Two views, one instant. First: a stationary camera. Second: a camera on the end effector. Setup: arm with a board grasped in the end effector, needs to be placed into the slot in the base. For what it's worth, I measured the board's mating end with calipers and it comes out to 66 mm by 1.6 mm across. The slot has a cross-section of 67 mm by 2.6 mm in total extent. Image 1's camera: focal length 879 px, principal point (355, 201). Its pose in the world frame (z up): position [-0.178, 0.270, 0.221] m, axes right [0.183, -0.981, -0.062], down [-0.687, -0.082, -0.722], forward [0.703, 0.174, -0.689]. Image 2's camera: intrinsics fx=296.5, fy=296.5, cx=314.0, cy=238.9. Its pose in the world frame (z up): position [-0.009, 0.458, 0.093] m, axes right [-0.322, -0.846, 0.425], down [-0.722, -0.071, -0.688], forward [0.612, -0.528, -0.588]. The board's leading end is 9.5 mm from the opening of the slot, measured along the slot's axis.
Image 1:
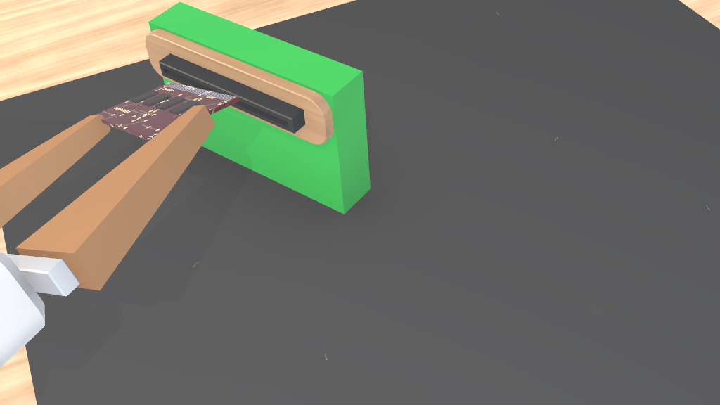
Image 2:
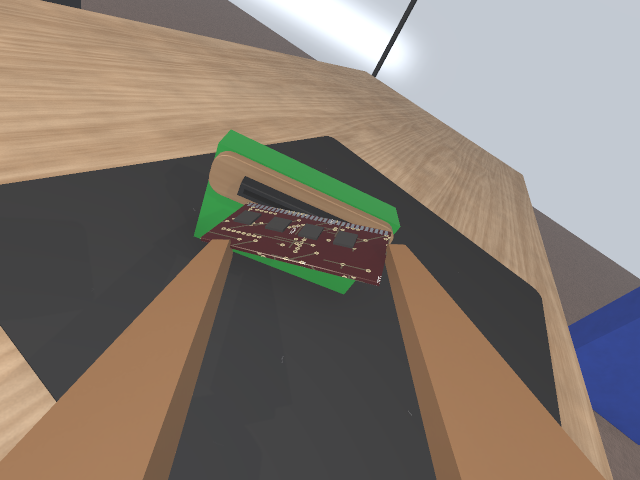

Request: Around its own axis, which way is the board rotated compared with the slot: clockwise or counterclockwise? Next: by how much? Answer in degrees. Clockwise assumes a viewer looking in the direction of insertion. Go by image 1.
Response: Counterclockwise, 23 deg
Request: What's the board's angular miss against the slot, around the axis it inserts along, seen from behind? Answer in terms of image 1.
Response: 23 degrees counterclockwise
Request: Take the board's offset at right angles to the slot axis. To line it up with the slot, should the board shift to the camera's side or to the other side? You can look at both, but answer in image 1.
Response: the other side
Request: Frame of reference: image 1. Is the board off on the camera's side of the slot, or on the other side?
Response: the camera's side
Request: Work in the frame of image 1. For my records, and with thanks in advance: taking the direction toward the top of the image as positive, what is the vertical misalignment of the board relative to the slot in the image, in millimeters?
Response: +6.5 mm
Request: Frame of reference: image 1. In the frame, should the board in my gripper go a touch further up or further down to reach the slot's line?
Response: down
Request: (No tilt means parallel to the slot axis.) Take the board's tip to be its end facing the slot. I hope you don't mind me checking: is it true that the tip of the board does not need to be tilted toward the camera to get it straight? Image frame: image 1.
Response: Yes
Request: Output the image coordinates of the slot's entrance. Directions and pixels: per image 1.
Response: (223, 96)
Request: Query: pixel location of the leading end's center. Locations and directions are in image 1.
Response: (202, 90)
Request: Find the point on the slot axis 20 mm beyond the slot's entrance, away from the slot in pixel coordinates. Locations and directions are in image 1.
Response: (187, 123)
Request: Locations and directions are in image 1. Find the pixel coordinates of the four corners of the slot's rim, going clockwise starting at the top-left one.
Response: (163, 68), (287, 121), (288, 127), (165, 73)
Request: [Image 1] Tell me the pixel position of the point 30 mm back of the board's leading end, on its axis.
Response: (131, 122)
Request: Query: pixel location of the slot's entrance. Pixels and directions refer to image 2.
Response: (309, 219)
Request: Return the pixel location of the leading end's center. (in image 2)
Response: (315, 217)
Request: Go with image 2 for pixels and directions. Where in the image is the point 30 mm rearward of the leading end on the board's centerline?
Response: (289, 252)
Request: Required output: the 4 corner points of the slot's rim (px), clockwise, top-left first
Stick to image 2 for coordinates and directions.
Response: (244, 189), (370, 244), (367, 247), (243, 193)
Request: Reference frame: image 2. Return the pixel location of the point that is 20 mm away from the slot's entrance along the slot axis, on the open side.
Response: (305, 246)
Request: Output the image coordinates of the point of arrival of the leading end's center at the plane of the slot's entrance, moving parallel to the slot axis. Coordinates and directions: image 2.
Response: (317, 206)
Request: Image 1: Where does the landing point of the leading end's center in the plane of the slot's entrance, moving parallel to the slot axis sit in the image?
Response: (219, 78)
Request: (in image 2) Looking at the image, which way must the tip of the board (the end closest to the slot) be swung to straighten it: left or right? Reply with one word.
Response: left
